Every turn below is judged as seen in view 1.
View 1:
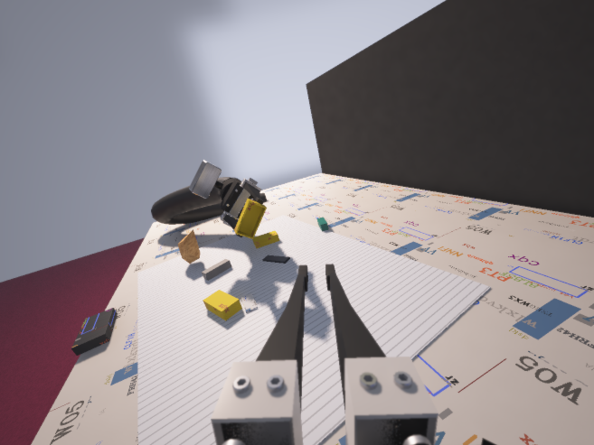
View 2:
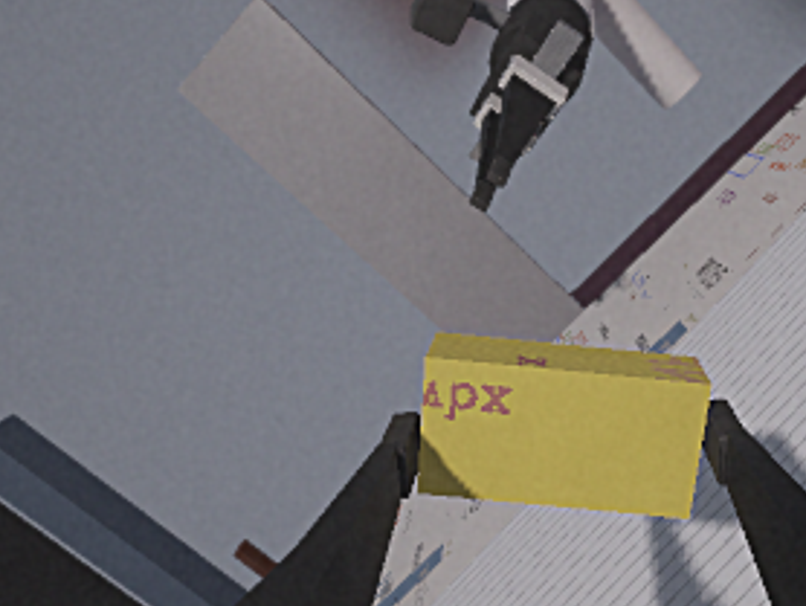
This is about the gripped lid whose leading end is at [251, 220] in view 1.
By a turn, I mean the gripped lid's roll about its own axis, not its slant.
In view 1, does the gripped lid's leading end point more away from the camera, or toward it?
Toward
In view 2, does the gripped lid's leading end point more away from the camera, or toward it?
Away
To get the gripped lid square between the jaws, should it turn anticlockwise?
No
